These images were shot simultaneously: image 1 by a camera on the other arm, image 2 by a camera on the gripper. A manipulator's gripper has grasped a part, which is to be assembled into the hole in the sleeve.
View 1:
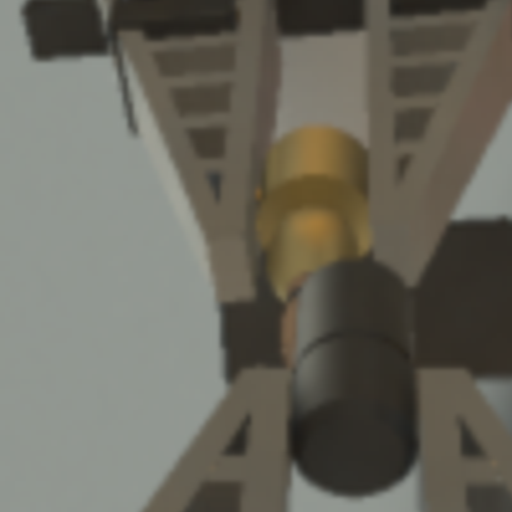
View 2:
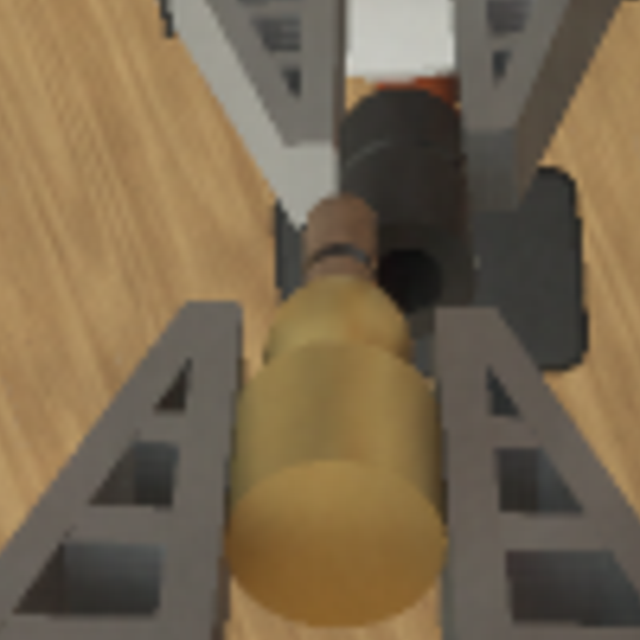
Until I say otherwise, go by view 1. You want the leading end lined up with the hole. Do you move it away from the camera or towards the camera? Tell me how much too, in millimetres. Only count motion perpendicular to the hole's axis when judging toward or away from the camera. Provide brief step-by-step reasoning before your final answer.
Leading end at (309, 354), hole at (355, 305)
Gap along the axis ≈ 0.2 mm
Pushed straight in, it lands at (309, 355)
Its miss has a component of 50.7 px away from the camera
Scale that way ≈ 8.12 px/mm
Offset = 50.7 / 8.12 = 6.2 mm
So: Towards, 6.2 mm
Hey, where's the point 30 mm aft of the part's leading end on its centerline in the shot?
(316, 208)
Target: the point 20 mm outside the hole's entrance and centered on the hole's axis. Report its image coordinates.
(356, 206)
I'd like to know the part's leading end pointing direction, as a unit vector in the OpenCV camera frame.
[0.00, 0.55, -0.83]
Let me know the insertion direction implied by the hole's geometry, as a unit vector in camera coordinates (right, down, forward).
[0.00, 0.55, -0.83]
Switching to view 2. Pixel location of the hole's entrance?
(405, 281)
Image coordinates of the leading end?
(340, 222)
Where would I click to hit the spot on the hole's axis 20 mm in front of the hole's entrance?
(411, 435)
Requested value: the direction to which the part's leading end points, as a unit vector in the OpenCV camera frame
[0.02, -0.54, 0.84]
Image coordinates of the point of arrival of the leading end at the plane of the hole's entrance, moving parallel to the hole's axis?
(340, 221)
